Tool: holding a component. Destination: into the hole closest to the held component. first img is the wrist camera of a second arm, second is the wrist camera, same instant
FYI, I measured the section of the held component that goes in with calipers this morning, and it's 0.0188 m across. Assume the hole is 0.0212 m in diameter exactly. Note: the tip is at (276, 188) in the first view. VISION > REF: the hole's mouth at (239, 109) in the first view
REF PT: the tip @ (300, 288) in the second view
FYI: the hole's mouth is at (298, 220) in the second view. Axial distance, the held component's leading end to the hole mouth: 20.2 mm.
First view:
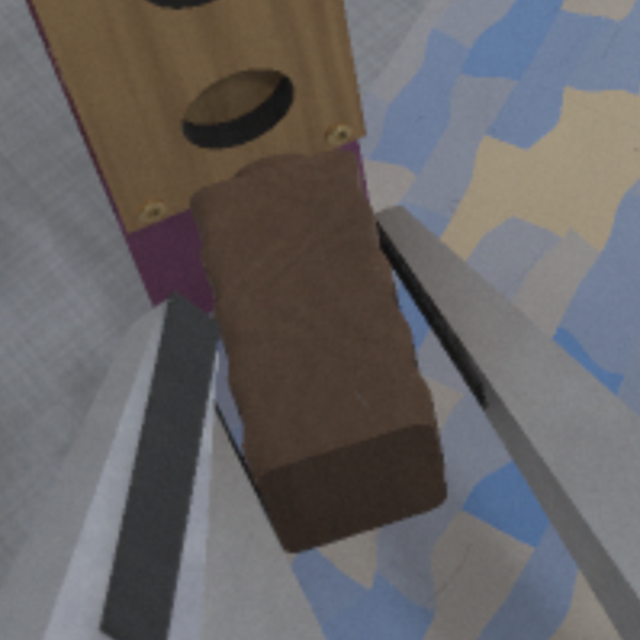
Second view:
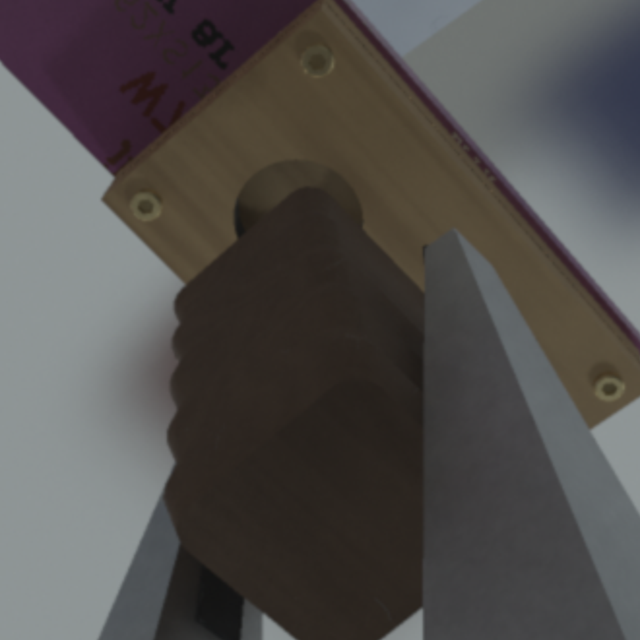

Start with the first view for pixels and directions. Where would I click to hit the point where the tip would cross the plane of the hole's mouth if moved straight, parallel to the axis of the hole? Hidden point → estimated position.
(236, 100)
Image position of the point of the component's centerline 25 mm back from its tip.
(308, 310)
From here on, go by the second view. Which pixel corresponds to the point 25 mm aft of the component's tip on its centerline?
(316, 372)
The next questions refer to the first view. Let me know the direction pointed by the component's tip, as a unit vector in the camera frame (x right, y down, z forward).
[-0.28, -0.66, 0.70]
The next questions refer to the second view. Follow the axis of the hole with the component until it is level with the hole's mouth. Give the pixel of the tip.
(310, 233)
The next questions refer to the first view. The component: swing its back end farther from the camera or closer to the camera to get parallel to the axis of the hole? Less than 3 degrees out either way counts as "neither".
Farther
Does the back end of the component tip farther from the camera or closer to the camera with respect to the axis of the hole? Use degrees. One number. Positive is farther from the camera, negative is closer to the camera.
-6
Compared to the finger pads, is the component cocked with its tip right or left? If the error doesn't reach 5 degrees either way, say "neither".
Right
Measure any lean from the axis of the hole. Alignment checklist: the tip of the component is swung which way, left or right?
right
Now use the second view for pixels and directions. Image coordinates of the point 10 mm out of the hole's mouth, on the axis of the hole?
(292, 246)
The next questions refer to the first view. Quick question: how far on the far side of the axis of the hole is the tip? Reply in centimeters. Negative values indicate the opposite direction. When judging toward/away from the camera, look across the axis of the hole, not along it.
-0.30
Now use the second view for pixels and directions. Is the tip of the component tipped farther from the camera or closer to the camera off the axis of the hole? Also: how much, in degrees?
3 degrees farther
